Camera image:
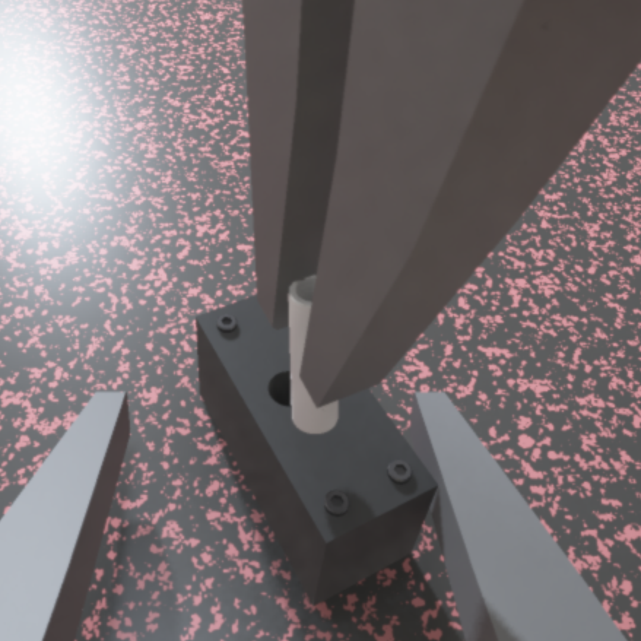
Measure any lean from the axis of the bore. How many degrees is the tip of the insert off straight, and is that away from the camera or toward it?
8°, toward the camera
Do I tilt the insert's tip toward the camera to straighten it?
No.
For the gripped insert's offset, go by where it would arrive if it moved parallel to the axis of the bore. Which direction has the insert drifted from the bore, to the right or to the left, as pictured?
It has drifted to the right.
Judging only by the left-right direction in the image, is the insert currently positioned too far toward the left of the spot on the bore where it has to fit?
No
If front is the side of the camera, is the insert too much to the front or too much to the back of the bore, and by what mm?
Too much to the front, 12 mm.
